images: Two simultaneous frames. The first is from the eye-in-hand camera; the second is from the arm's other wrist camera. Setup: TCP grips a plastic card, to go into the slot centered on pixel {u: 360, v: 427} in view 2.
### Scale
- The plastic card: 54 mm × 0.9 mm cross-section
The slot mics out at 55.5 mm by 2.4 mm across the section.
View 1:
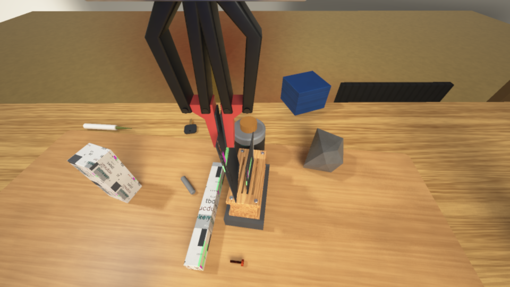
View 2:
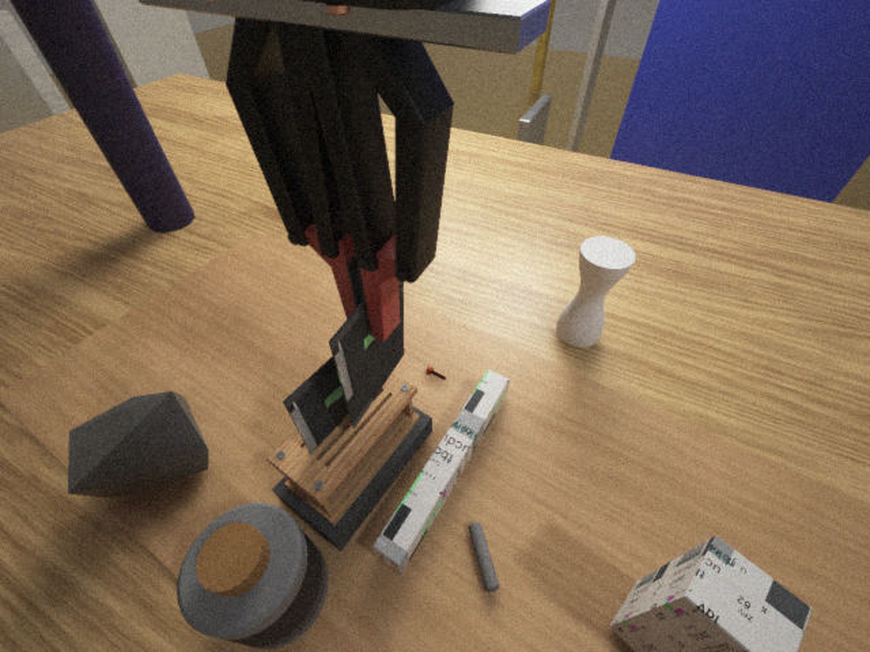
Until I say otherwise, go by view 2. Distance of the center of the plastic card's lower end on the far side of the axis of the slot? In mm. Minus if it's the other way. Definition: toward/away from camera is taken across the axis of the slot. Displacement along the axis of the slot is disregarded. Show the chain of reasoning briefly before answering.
View 2: tip at (380, 389), slot at (360, 427)
View 1: tip at (237, 182), slot at (240, 173)
Let g be the gap along the axis, d the offset away from view 2's camera, and s the offset to the right in view 2
s ≈ 15.9 mm
In view 2 it looks 16.9 mm out along the axis: 0.5 g + 0.86 d - 0.06 s = 16.9
In view 1 it looks -9.6 mm out along the axis: 0.55 g - 0.66 d - 0.5 s = -9.6
Solving: g = 12.9 mm, d = 13.3 mm
=> 13.3
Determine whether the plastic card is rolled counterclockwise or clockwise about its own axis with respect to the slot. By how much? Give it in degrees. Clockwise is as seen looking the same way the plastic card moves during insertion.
Counterclockwise, 8°
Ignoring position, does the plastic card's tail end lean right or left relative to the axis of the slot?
Right
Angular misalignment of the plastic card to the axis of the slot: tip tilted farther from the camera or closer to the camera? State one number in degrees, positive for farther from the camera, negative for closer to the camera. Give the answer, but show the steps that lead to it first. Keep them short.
Tip at (380, 389)
50 mm back along its center line: (374, 341)
If it were straight, that would be at (369, 331)
The difference has a component of 10.4 px closer to the camera
At about 1.54 px/mm, that's 10.4 / 1.54 = 6.8 mm
Its tail end leans asin(6.8 / 50) = 8° that way, so its tip points farther from the camera
=> 8
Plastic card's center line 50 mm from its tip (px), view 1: (229, 152)
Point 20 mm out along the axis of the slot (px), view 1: (240, 164)
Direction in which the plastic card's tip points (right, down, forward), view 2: [-0.07, 0.58, 0.81]
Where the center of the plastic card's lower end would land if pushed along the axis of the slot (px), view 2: (382, 401)
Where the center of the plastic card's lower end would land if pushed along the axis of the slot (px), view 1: (238, 187)
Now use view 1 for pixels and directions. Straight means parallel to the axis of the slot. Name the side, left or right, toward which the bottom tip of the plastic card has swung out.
right
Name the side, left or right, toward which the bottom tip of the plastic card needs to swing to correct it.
left
